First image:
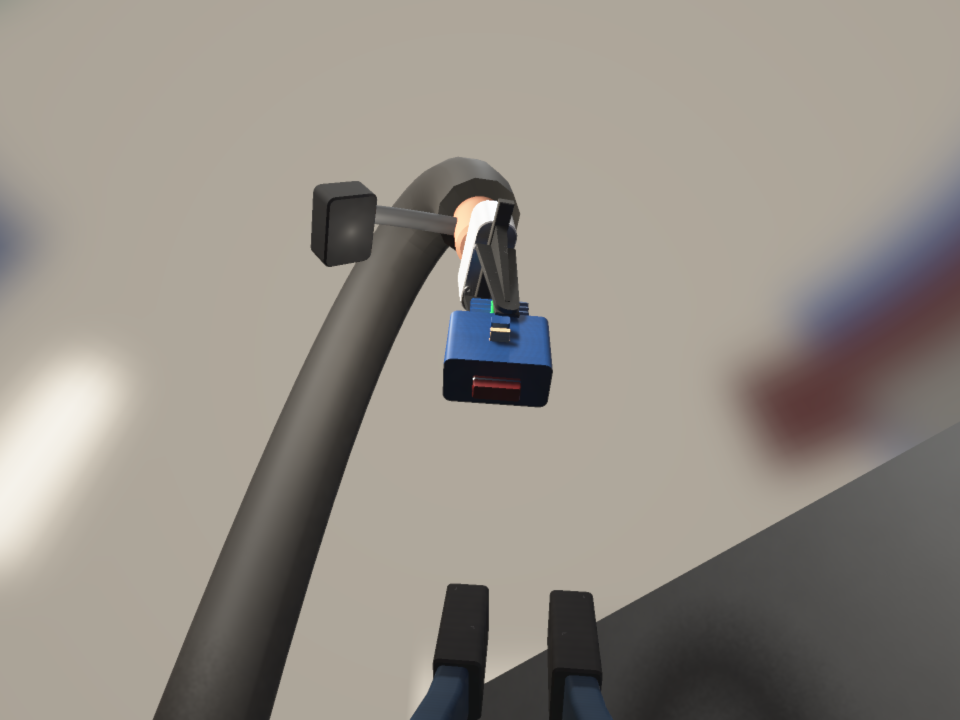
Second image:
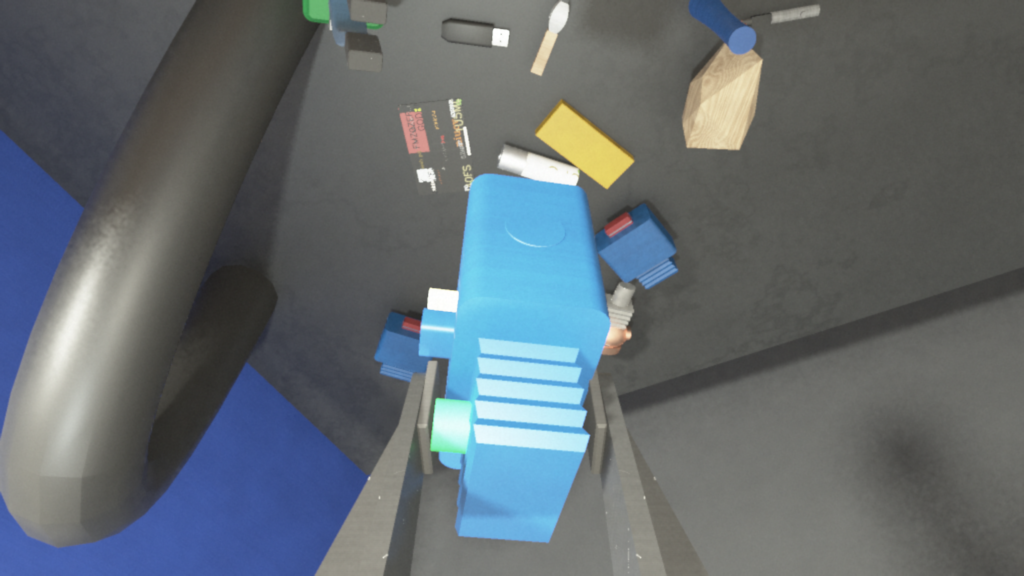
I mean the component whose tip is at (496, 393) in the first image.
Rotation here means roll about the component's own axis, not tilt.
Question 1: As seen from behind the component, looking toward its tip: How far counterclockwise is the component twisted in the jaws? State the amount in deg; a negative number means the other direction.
-9
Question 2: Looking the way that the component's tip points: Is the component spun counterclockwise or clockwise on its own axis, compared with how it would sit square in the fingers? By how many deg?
9 degrees clockwise
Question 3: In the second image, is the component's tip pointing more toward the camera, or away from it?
Away
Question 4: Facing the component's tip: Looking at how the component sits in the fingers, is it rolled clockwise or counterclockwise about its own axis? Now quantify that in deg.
9 degrees counterclockwise
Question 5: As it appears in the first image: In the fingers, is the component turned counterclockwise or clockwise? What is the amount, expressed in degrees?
9 degrees counterclockwise
